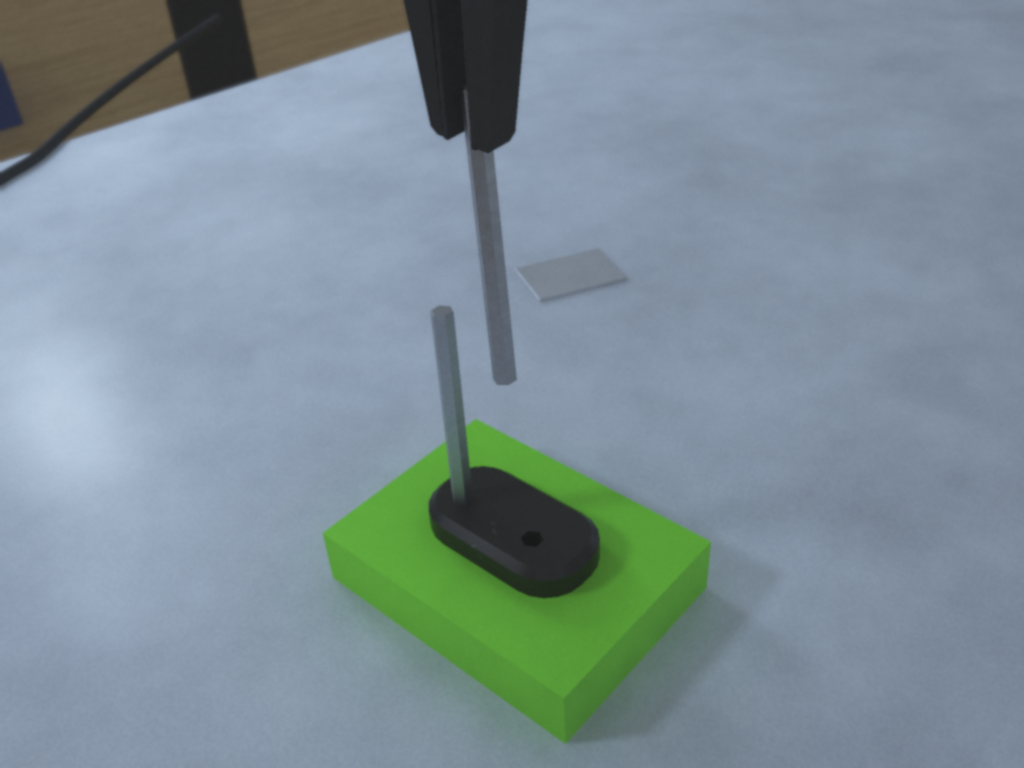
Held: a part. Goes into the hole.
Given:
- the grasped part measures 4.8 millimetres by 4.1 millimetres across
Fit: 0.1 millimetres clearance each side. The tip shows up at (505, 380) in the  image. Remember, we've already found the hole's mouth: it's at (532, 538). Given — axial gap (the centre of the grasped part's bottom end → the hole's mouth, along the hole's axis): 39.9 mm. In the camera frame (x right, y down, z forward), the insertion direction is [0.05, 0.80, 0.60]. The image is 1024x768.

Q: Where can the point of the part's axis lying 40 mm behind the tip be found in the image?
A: (483, 178)

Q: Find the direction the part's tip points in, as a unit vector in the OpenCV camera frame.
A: [0.09, 0.88, 0.46]

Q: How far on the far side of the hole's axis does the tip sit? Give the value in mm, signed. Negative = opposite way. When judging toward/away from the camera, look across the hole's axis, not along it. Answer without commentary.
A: +3.9

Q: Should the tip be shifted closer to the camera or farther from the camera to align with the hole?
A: closer

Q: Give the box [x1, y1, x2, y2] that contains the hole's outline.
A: [521, 531, 543, 546]

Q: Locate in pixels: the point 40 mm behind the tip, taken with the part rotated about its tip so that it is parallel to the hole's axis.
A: (491, 192)

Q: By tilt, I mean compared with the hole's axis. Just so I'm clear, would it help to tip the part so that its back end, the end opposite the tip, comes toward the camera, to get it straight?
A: Yes

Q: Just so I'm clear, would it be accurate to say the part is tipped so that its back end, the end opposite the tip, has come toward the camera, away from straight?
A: No

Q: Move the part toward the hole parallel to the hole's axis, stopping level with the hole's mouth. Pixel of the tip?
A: (515, 526)
